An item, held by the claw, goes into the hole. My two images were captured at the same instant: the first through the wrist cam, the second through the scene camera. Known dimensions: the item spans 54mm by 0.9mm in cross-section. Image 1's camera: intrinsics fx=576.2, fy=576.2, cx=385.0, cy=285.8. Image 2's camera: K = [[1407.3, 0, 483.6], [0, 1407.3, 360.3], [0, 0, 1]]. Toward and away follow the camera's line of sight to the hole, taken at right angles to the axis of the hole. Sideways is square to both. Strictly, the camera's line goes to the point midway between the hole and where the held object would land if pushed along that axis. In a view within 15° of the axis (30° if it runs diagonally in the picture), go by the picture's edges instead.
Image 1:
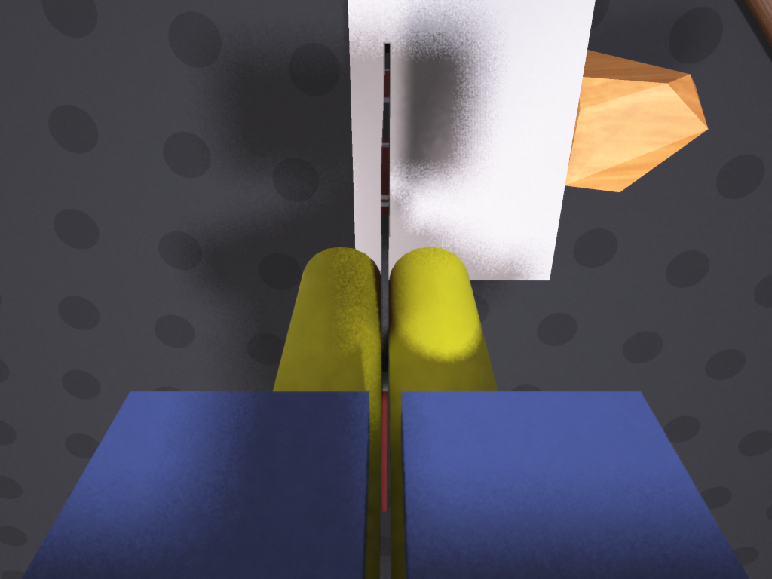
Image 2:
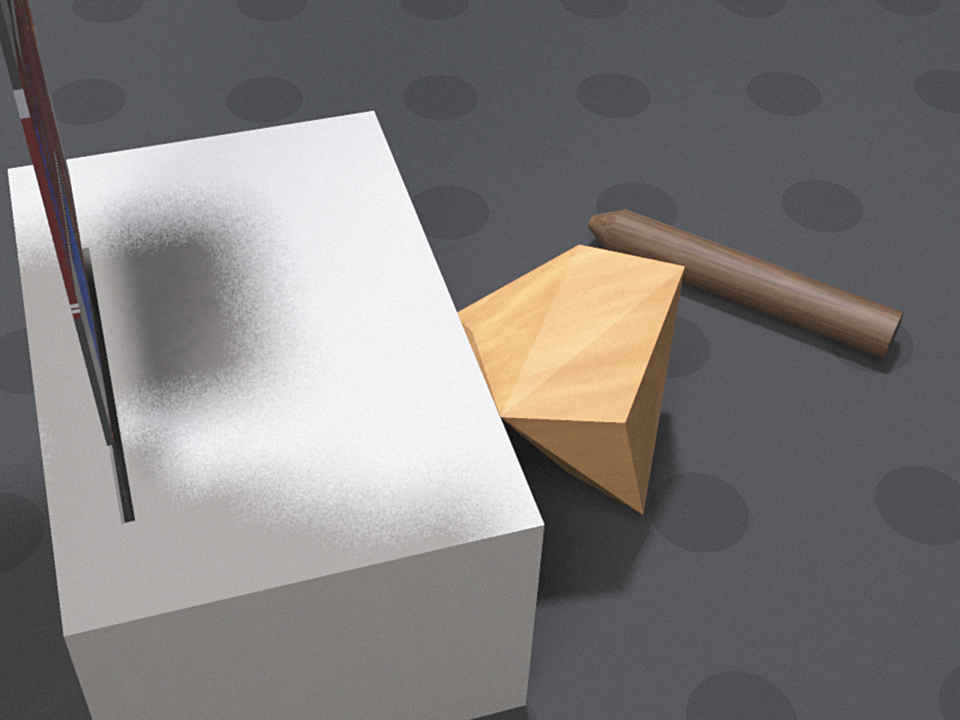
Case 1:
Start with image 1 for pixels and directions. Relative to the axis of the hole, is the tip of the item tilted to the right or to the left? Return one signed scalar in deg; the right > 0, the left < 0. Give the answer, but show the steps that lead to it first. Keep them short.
Tip at x=387, y=164
50 mm back along its center line: x=386, y=249
If it were straight, that would be at x=387, y=250
The difference has a component of 1.0 px to the left
At about 5.44 px/mm, that's 1.0 / 5.44 = 0.2 mm
Its back end leans asin(0.2 / 50) = 0° that way
Final answer: 0
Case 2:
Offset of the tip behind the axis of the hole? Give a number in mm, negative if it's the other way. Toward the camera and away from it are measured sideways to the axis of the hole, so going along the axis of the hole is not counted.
0.0
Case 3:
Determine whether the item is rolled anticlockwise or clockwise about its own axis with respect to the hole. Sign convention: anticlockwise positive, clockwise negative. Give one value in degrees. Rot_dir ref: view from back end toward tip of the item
0
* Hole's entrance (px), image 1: x=387, y=147
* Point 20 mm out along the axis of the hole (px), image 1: x=387, y=171
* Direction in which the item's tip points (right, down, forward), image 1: [0.01, -0.50, 0.87]
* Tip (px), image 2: x=86, y=297
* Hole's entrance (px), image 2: x=104, y=370
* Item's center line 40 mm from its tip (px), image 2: x=23, y=45
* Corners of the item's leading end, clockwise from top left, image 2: x=64, y=180, x=70, y=179, x=113, y=437, x=105, y=438
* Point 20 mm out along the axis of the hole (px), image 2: x=79, y=267
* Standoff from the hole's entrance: 14.5 mm
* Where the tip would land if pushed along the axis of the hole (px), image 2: x=104, y=370
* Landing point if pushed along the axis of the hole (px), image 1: x=387, y=147
